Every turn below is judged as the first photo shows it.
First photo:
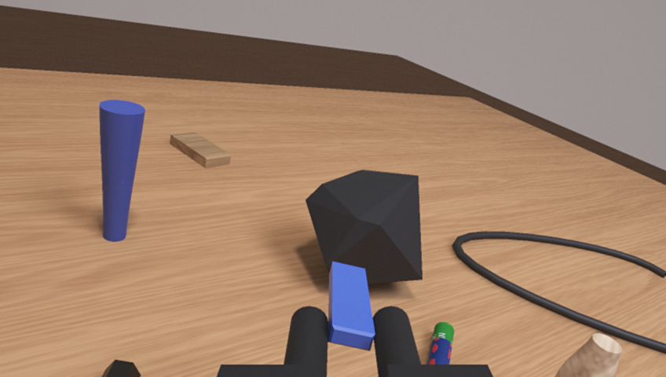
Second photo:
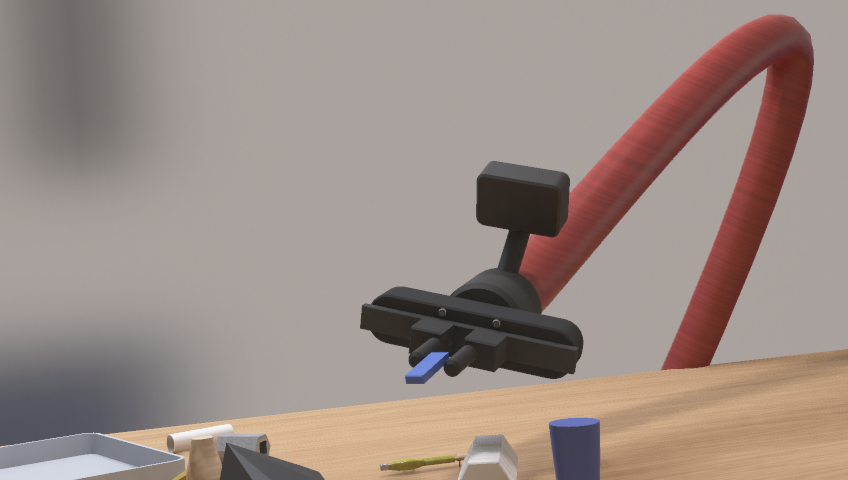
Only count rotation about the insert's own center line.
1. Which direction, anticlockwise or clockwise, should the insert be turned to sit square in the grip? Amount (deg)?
anticlockwise, 14°
